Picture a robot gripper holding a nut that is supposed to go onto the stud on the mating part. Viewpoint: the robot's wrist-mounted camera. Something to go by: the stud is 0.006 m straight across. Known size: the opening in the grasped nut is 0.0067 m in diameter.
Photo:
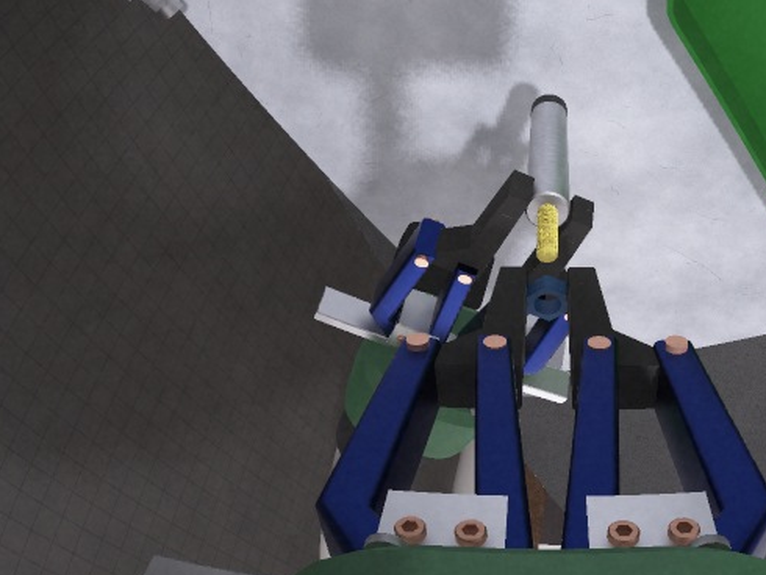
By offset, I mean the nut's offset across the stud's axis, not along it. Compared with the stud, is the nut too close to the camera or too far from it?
Too close
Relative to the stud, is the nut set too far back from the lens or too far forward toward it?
Too far forward toward the lens, 1.6 mm.
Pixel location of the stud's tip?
(547, 254)
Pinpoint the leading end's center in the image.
(547, 290)
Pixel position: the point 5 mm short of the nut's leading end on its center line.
(547, 304)
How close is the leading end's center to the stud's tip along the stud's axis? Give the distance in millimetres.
16.6 mm
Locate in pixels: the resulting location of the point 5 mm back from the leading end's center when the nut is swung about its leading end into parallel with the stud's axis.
(547, 304)
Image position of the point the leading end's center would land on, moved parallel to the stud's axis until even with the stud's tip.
(547, 249)
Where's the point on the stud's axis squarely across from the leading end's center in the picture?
(546, 295)
